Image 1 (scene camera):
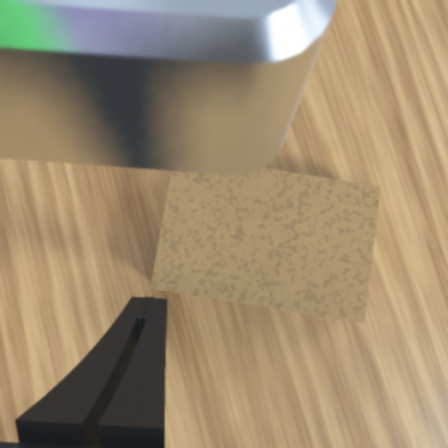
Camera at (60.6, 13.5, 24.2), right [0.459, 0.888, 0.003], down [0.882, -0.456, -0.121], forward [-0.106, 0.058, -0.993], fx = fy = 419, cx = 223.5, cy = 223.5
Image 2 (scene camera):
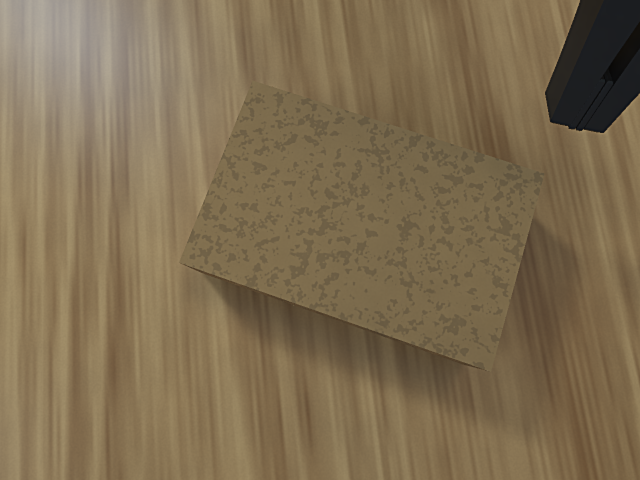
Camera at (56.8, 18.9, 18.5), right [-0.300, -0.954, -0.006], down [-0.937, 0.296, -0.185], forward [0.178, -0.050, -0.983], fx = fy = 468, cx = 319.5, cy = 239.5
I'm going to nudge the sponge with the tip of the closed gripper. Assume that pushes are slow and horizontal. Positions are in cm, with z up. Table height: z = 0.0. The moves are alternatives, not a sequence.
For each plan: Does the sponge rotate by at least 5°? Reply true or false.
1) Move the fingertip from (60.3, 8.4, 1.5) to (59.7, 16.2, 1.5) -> true
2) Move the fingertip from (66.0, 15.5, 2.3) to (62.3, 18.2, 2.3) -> true
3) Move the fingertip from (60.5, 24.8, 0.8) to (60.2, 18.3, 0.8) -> false
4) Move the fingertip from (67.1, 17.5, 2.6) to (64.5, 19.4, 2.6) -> true
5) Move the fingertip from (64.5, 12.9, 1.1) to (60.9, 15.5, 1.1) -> false
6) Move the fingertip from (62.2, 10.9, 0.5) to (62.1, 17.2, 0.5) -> true
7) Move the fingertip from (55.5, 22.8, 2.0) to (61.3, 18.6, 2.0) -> true
